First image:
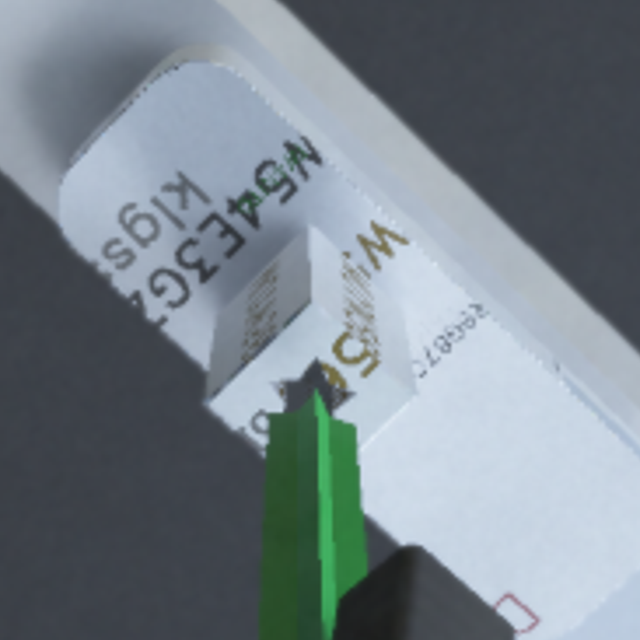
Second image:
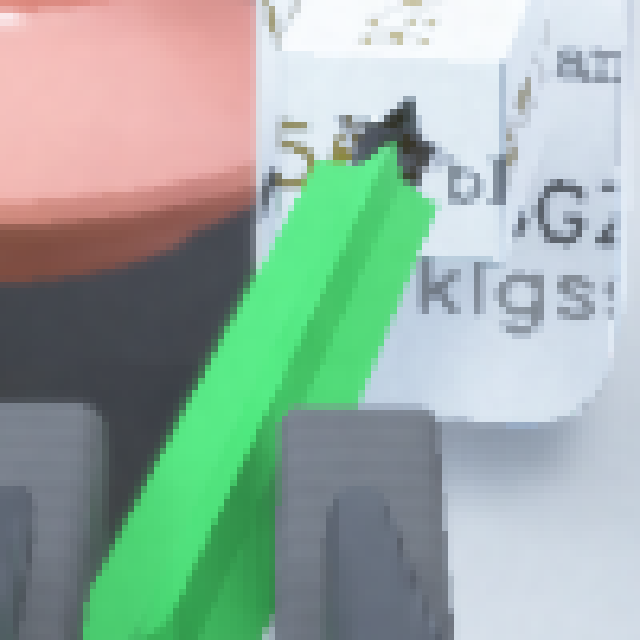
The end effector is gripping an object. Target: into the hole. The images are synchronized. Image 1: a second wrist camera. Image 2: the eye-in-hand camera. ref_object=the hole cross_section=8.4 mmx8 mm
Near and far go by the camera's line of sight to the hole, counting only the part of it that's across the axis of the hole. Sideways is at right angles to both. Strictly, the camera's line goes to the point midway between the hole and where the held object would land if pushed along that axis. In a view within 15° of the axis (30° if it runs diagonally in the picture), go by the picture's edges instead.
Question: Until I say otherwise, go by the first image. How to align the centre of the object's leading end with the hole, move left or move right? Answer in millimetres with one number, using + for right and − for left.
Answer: 0.1
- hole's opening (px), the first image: (310, 401)
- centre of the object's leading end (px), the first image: (310, 432)
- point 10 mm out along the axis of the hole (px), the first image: (311, 439)
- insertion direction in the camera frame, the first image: [-0.11, -0.23, 0.97]
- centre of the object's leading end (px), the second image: (371, 200)
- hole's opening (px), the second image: (390, 156)
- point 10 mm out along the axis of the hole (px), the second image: (366, 208)
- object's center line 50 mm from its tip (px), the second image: (212, 544)
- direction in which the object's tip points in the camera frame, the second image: [0.16, -0.25, 0.95]
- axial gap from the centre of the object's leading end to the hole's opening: 8.3 mm
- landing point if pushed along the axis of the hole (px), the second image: (391, 158)
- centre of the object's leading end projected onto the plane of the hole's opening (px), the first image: (309, 400)
